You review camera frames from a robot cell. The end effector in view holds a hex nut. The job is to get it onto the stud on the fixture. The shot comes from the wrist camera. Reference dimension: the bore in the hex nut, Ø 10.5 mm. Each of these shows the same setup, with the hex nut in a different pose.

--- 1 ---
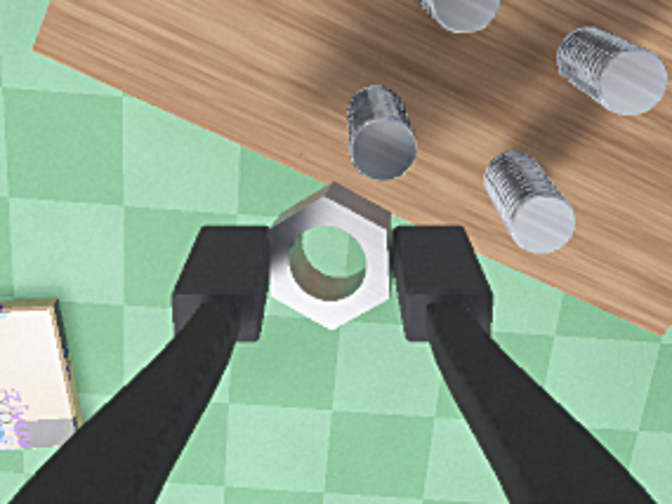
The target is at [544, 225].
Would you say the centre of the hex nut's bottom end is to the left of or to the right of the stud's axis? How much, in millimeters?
left, 29.4 mm
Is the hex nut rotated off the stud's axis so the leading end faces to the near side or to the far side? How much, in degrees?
far side, 11.4°
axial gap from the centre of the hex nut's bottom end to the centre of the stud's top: 2.1 mm

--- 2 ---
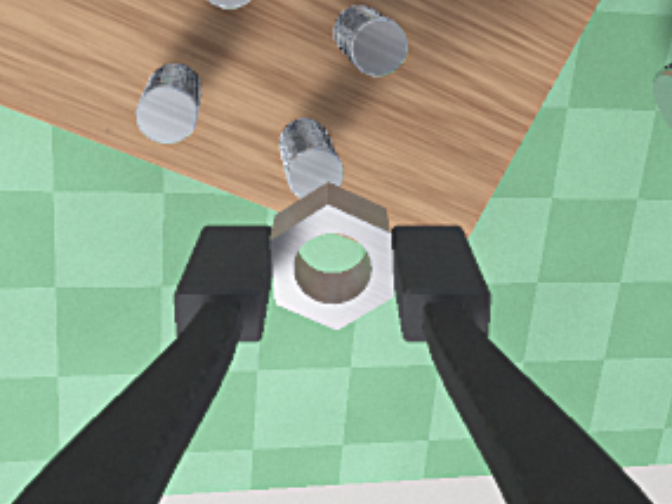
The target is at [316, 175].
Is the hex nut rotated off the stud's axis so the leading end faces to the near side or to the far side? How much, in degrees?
far side, 3.2°
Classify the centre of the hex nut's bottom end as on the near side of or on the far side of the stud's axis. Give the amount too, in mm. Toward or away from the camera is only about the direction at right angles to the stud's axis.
far side, 2.9 mm
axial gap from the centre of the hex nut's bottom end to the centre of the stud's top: 17.6 mm
